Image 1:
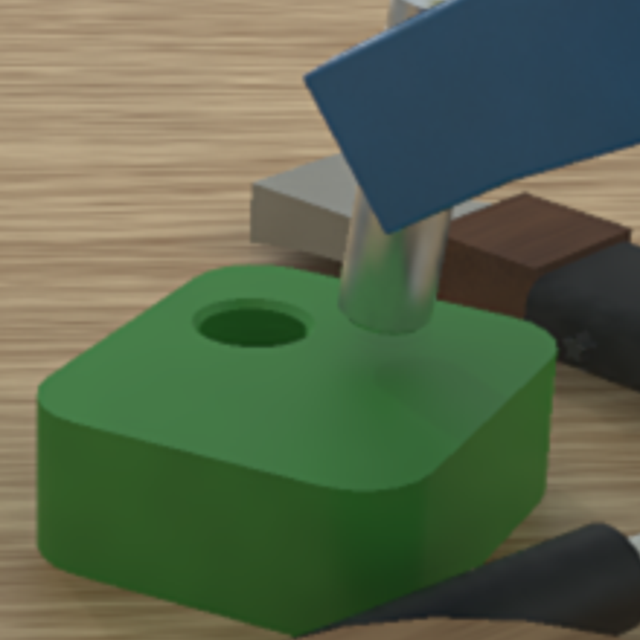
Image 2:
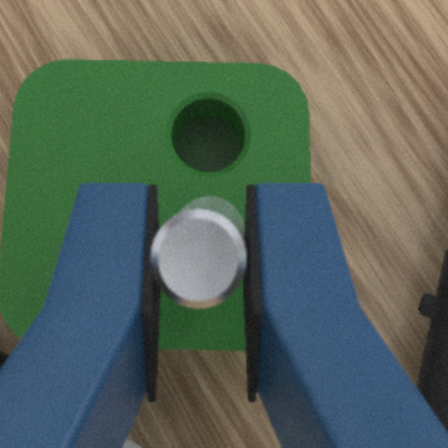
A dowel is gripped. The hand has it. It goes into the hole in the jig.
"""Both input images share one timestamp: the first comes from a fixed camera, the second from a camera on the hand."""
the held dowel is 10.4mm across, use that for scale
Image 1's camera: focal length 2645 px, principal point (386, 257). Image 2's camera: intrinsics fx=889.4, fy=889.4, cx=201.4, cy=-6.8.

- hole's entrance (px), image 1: (253, 322)
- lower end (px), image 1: (383, 315)
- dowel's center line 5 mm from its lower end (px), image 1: (390, 275)
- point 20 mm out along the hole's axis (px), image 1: (258, 153)
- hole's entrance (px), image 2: (208, 133)
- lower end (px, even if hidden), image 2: (209, 231)
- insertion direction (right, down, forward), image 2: [0.00, 0.32, 0.95]
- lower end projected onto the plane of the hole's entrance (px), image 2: (209, 233)
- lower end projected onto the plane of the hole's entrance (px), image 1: (381, 350)

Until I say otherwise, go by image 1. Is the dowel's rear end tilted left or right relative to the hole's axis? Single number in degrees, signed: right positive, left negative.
6

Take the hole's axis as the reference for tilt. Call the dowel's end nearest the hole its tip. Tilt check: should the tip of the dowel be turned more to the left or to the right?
right

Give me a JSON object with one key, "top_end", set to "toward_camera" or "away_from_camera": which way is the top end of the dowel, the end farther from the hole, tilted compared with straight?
{"top_end": "toward_camera"}

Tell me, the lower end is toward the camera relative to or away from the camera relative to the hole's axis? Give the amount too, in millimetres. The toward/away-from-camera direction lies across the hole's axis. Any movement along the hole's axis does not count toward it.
toward, 6.2 mm

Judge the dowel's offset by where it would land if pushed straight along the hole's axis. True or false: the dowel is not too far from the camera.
True

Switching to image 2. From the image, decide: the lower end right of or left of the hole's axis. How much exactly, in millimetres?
right, 0.2 mm
